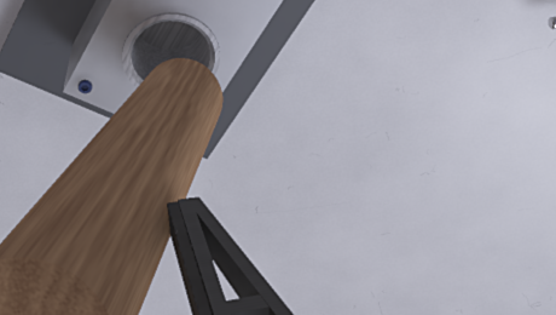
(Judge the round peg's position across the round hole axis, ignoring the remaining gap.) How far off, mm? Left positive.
-2.7 mm

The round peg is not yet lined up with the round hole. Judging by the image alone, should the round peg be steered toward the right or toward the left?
Toward the left

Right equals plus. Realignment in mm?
-2.7 mm

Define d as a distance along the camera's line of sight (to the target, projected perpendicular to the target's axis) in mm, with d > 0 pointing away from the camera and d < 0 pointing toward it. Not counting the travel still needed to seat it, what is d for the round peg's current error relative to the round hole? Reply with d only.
5.2

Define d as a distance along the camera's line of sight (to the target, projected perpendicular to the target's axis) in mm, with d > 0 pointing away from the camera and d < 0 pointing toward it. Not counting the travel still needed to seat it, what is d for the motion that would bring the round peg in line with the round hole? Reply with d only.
-5.2

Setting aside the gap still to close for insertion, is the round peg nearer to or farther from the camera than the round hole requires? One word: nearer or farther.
farther

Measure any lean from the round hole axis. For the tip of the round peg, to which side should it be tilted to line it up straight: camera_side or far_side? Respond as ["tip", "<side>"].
["tip", "camera_side"]

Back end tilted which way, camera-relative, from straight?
Toward the camera.

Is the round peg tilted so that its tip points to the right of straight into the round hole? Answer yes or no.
yes

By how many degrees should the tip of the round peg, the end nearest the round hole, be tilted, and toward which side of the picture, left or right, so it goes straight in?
11° to the left

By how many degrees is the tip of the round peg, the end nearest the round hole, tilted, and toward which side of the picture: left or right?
11° to the right
